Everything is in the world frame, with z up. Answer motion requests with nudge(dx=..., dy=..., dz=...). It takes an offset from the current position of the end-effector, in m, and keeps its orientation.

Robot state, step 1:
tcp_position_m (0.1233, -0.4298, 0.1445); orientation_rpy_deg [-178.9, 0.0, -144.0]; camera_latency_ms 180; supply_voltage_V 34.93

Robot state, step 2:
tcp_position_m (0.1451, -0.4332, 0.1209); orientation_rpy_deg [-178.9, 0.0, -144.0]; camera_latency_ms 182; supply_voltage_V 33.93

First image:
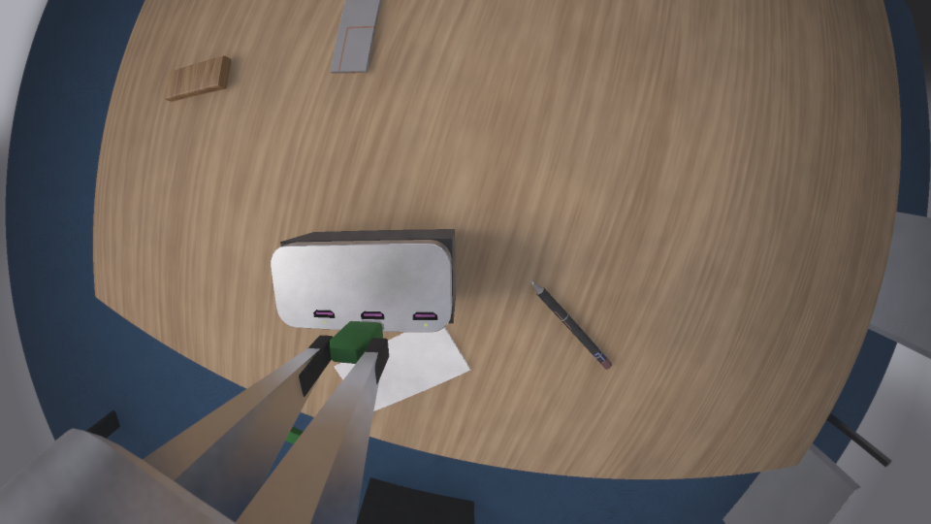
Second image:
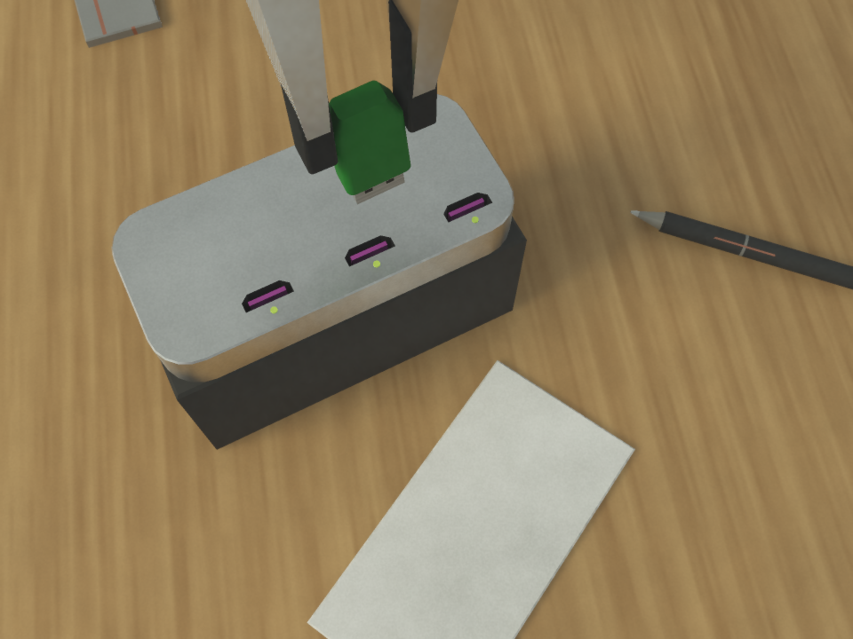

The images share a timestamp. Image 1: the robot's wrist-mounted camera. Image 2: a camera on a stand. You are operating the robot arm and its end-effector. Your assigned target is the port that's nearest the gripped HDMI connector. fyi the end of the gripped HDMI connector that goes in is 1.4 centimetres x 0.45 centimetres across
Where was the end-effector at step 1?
(0.1233, -0.4298, 0.1445)

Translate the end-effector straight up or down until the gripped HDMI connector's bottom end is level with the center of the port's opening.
nudge(dx=0.0000, dy=0.0000, dz=-0.0235)
